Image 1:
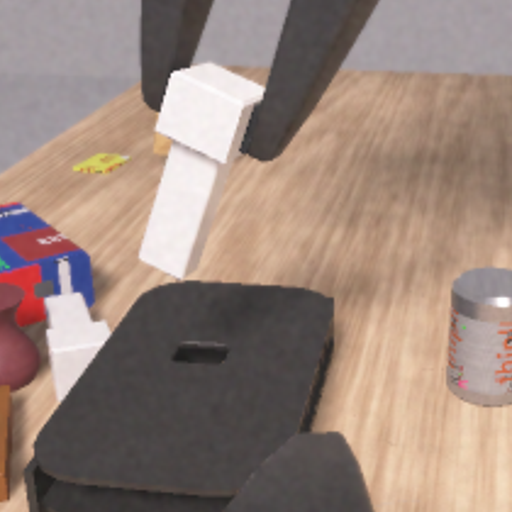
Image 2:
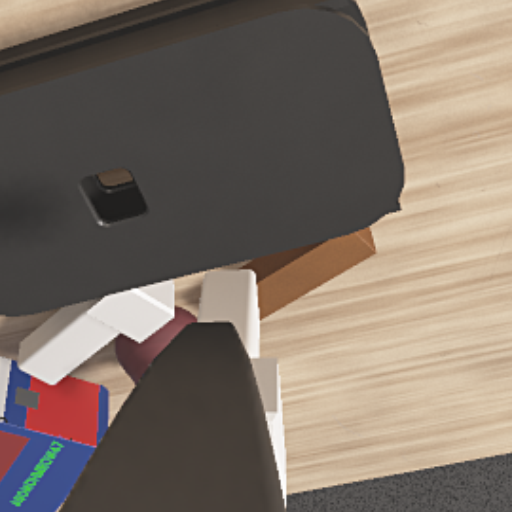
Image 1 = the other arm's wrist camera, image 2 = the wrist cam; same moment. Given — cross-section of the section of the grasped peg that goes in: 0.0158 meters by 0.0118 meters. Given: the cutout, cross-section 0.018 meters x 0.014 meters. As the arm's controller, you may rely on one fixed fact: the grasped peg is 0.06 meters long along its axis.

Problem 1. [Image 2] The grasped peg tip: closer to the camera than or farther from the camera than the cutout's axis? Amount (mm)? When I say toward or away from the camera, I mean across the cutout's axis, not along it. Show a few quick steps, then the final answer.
Image 2: tip at [232, 299], cutout at [113, 198]
Image 1: tip at [167, 265], cutout at [200, 352]
Let g be the gap along the axis, d the offset away from image 2's camera, and s the offset to the right in image 2
s ≈ 28.7 mm
In image 2 it looks 22.0 mm out along the axis: 0.67 g + 0.74 d - 0.06 s = 22.0
In image 1 it looks -8.6 mm across the axis (right is positive): -0.83 d - 0.56 s = -8.6
Solving: g = 45.3 mm, d = -9.0 mm
So: Closer, 9.0 mm
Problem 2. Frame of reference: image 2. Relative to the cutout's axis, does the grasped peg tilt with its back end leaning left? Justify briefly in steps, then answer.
Tip at [232, 299]
10 mm back along its center line: [230, 321]
If it were straight, that would be at [235, 333]
The difference has a component of 5.3 px left
At about 4.56 px/mm, that's 5.3 / 4.56 = 1.2 mm
Its back end leans asin(1.2 / 10) = 7° that way, so its tip points right
So: Yes
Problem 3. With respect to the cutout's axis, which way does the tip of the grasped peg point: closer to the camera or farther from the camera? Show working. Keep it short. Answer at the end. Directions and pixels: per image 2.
Tip at [232, 299]
10 mm back along its center line: [230, 321]
If it were straight, that would be at [235, 333]
The difference has a component of 9.5 px closer to the camera
At about 3.01 px/mm, that's 9.5 / 3.01 = 3.2 mm
Its back end leans asin(3.2 / 10) = 19° that way, so its tip points farther from the camera
So: Farther
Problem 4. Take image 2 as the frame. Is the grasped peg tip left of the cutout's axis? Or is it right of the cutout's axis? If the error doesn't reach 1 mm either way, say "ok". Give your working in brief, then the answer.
Tip at [232, 299], cutout at [113, 198]
Gap along the axis ≈ 45.8 mm
Pushed straight in, it lands at [220, 169]
Its miss has a component of 106.8 px right
Scale that way ≈ 3.72 px/mm
Offset = 106.8 / 3.72 = 28.7 mm
So: Right
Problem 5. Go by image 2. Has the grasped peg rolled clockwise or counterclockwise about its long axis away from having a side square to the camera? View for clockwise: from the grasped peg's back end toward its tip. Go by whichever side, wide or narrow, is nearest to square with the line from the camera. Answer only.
Counterclockwise
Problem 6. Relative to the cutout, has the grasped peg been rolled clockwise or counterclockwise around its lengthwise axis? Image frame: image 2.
Clockwise
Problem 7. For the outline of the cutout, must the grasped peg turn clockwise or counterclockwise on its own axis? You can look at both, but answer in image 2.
Counterclockwise
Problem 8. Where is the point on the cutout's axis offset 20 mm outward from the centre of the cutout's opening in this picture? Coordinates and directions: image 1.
[197, 300]
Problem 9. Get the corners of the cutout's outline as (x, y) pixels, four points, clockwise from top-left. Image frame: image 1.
[181, 341], [230, 345], [221, 364], [170, 360]
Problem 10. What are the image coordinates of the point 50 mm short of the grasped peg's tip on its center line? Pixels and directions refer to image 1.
[215, 112]
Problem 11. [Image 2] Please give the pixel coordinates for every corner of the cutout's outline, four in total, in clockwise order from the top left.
[77, 181], [126, 167], [149, 214], [102, 227]
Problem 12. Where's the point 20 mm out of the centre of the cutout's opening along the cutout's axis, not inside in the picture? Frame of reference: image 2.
[111, 250]
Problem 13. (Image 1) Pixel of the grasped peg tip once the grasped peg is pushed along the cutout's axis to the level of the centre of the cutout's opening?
[176, 396]
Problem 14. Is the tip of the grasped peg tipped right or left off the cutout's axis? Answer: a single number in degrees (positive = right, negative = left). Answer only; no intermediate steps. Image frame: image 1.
-19
